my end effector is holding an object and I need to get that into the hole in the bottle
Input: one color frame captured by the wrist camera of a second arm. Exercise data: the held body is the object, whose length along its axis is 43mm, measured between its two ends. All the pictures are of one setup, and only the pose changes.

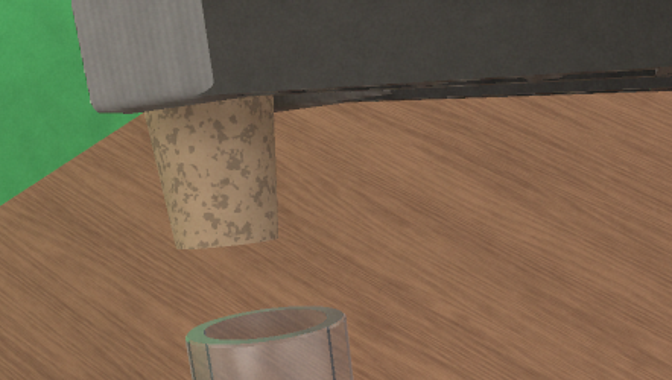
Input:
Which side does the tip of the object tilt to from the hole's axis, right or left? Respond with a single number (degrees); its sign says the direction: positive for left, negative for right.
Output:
+1
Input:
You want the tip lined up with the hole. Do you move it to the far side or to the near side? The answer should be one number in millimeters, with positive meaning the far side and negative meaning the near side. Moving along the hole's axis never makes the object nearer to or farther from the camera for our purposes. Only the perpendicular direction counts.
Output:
-3
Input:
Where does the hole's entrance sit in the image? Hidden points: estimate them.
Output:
(266, 323)
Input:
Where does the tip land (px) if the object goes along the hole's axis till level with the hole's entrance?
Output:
(240, 322)
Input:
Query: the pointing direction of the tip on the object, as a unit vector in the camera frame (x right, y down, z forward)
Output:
[0.09, 0.97, 0.23]

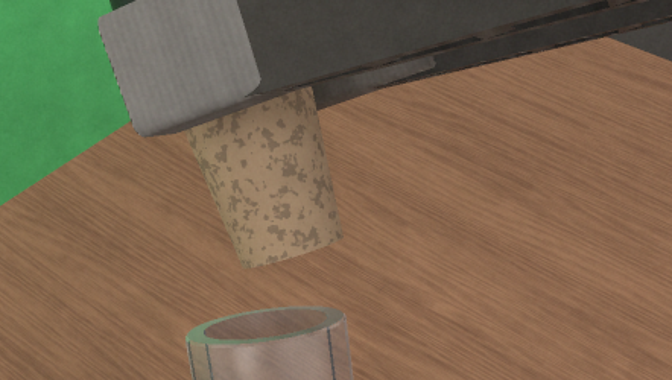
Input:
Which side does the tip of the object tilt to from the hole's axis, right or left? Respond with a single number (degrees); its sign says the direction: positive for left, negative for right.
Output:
-10
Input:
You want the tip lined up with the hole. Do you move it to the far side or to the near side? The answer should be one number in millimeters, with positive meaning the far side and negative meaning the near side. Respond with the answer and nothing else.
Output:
+3
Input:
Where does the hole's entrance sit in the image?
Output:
(266, 323)
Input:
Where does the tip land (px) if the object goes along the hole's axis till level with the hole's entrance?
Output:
(302, 322)
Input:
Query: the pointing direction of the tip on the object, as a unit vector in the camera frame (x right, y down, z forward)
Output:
[0.28, 0.93, 0.25]
